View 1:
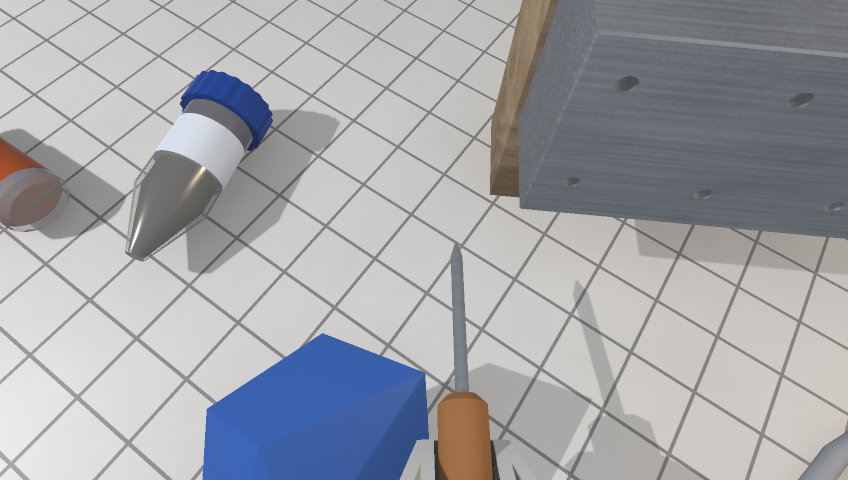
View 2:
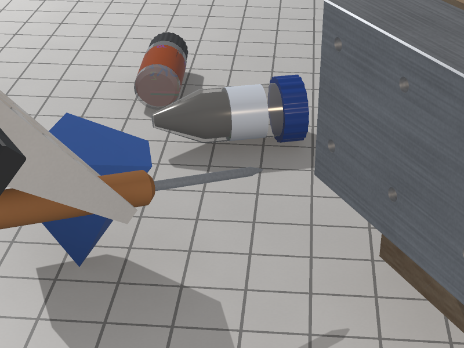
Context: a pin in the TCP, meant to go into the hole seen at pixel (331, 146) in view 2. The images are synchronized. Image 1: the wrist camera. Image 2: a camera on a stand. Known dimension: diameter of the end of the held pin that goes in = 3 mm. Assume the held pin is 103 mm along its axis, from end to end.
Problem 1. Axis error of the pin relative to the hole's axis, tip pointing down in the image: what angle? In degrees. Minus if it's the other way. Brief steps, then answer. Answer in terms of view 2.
Tip at (262, 169)
50 mm back along its center line: (116, 191)
If it were straight, that would be at (112, 203)
The difference has a component of 10.0 px up in the image
At about 3.41 px/mm, that's 10.0 / 3.41 = 2.9 mm
Its rear end leans asin(2.9 / 50) = 3° that way, so its tip points down in the image
Answer: 3

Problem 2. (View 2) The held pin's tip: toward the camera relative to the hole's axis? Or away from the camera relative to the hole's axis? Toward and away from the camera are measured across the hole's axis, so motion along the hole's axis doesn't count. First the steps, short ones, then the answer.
View 2: tip at (262, 169), hole at (331, 146)
View 1: tip at (455, 241), hole at (571, 182)
Let g be the gap along the axis, d the offset away from view 2's camera, and s the offset downward in view 2
s ≈ 2.5 mm
In view 2 it looks 22.7 mm out along the axis: 0.88 g + 0.48 d = 22.7
In view 1 it looks -29.4 mm across the axis (right is positive): -0.98 d + 0.19 s = -29.4
Solving: g = 9.2 mm, d = 30.5 mm
Answer: away

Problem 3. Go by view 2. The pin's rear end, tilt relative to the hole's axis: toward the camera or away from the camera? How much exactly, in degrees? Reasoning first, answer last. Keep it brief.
If it were straight, the pin would be seen about 66° from end-on
It's seen about 59° from end-on
Its rear end leans 66 - 59 = 7° toward the camera, so its tip points away from the camera
Answer: 7° toward

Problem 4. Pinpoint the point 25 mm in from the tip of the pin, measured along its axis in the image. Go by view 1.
(459, 333)

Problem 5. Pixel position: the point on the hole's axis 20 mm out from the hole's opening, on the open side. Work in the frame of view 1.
(577, 259)

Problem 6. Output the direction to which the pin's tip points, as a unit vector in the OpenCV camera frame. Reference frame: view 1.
[0.00, -0.84, 0.55]

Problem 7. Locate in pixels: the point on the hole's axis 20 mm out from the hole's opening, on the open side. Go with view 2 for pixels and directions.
(270, 159)

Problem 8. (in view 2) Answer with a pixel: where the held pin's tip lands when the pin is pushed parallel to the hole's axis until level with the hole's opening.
(288, 163)

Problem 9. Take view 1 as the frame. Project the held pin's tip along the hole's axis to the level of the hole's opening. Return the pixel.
(457, 210)

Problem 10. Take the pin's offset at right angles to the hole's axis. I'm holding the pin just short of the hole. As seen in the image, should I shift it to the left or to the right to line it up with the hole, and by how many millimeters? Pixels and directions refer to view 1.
To the right, 27.9 mm
